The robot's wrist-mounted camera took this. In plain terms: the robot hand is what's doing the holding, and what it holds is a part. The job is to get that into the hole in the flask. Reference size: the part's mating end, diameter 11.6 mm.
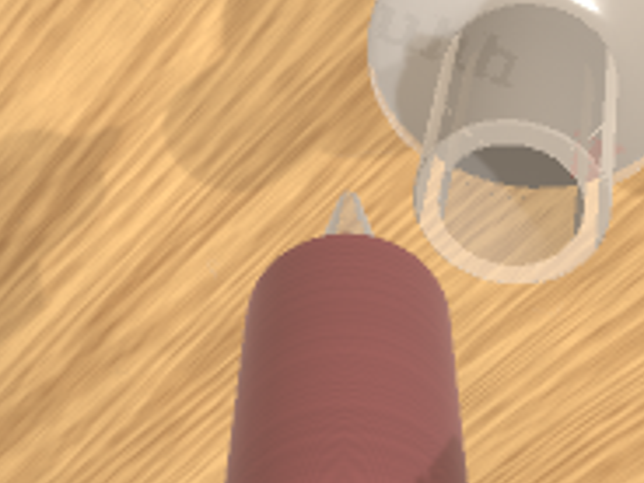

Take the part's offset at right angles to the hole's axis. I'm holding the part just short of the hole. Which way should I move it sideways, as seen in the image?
Right.
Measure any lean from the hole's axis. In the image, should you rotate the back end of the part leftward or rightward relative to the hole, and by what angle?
Leftward, 8°
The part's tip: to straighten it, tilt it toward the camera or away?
Toward, by 10°.
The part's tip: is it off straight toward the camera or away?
Away, by 10°.
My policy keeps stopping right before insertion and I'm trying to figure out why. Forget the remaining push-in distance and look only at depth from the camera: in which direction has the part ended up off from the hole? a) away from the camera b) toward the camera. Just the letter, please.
a
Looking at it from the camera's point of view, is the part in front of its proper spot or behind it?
behind
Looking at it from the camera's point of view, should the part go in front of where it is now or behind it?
front
